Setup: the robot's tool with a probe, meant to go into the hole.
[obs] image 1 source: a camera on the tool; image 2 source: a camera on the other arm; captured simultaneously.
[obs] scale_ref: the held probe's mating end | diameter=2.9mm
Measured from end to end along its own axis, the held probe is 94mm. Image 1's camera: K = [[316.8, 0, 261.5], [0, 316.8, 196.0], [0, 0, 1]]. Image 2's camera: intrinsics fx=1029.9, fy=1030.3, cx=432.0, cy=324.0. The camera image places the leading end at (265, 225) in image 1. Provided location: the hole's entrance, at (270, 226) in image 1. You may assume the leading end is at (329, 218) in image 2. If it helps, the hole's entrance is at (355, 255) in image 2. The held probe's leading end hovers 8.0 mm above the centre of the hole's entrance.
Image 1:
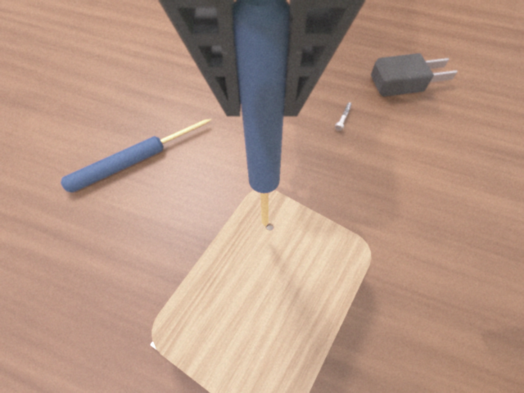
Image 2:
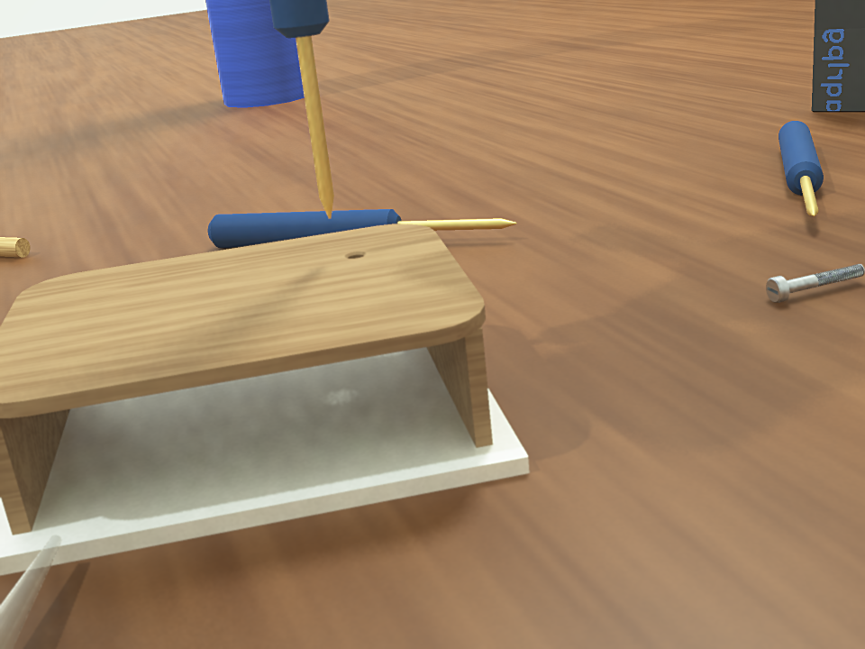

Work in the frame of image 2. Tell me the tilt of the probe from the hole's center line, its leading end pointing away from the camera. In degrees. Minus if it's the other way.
-1

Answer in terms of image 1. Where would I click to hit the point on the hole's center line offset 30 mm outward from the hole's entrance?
(271, 194)

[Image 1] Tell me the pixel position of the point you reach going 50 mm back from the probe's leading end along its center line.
(263, 154)

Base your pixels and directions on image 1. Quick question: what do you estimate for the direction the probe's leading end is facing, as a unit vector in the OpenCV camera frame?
[0.02, 0.49, 0.87]

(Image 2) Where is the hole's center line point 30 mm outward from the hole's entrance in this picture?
(334, 102)

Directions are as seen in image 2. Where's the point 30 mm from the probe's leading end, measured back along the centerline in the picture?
(306, 60)

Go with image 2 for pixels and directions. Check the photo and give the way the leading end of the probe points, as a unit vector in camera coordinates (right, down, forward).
[0.11, 0.93, 0.35]

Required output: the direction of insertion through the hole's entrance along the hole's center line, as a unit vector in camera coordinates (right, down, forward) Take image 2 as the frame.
[0.10, 0.92, 0.37]

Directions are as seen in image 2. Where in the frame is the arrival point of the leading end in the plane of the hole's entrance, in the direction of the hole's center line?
(335, 257)

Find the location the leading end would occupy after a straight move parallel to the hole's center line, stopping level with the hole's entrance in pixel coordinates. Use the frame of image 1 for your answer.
(265, 233)
